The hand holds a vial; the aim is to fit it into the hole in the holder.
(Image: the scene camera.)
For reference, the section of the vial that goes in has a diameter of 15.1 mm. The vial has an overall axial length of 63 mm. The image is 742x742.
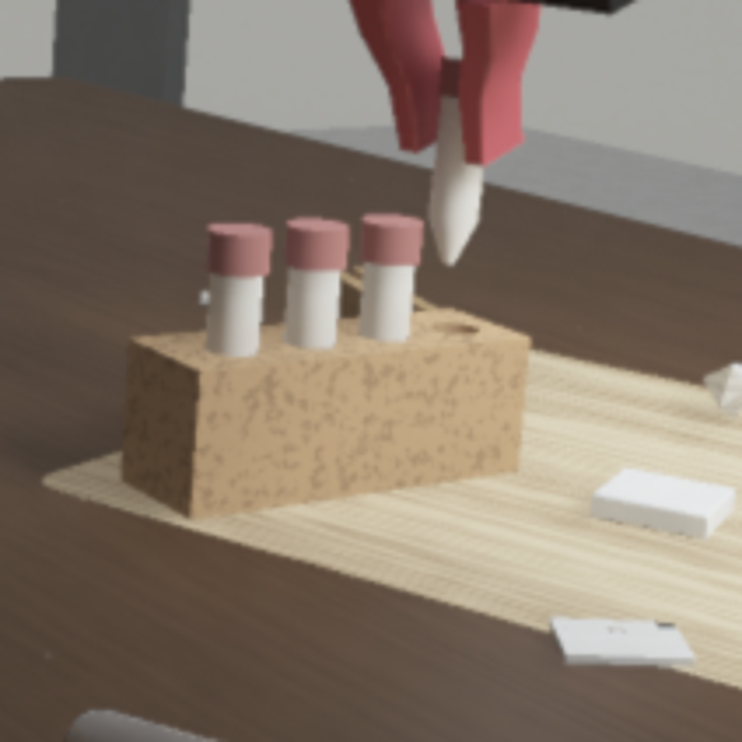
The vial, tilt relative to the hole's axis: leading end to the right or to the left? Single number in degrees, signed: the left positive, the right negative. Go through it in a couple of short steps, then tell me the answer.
Leading end at (447, 262)
30 mm back along its center line: (458, 166)
If it were straight, that would be at (455, 167)
The difference has a component of 3.0 px to the right
At about 3.25 px/mm, that's 3.0 / 3.25 = 0.9 mm
Its back end leans asin(0.9 / 30) = 2° that way, so its leading end points to the left
=> 2
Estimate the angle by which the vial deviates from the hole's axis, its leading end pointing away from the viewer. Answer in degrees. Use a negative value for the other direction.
-5
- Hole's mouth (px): (454, 328)
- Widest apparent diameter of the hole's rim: 51 px
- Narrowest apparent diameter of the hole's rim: 11 px
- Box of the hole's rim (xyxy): [428, 322, 479, 334]
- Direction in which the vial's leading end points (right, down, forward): [-0.11, 0.99, 0.04]
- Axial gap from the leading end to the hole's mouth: 20.1 mm
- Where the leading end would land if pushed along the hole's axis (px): (442, 326)
